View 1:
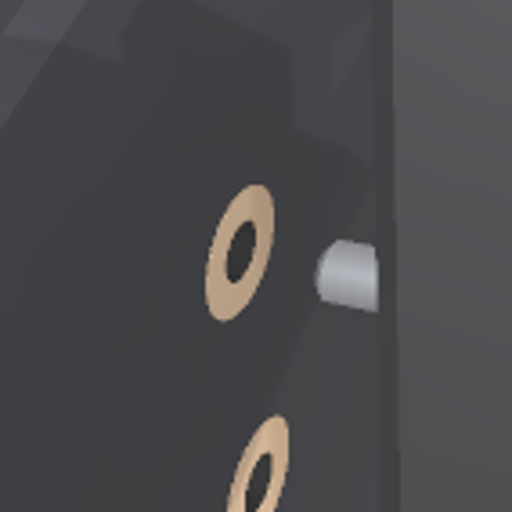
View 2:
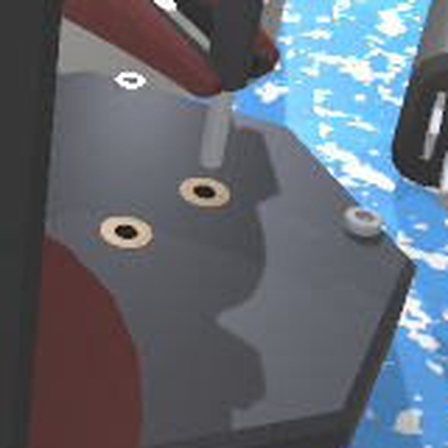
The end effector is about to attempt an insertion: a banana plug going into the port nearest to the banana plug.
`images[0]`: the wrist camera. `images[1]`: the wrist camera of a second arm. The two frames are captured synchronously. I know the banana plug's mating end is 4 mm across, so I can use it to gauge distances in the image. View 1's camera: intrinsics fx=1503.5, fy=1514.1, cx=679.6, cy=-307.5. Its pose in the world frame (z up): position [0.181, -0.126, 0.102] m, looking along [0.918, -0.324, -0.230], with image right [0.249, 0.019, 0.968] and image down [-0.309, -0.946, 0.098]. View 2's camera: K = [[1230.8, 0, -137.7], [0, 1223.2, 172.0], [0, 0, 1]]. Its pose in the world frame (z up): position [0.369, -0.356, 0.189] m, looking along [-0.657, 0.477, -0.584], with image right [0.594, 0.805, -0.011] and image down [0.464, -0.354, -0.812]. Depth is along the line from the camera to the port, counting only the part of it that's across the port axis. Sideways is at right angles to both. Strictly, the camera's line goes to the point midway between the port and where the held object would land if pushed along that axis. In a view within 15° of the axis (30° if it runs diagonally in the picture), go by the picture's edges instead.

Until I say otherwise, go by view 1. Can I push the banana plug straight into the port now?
Yes. It's lined up and straight, so slide it straight in.
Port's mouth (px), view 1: [241, 251]
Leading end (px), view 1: [324, 268]
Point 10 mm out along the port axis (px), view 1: [372, 278]
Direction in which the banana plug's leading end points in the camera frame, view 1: [-0.97, -0.10, 0.23]
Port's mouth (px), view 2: [204, 192]
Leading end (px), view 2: [209, 164]
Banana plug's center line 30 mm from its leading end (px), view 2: [237, 19]
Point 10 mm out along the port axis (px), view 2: [212, 148]
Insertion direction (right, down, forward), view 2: [0.01, 0.81, 0.58]
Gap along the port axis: 6 mm
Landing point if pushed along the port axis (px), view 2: [204, 192]
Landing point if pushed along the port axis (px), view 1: [241, 251]
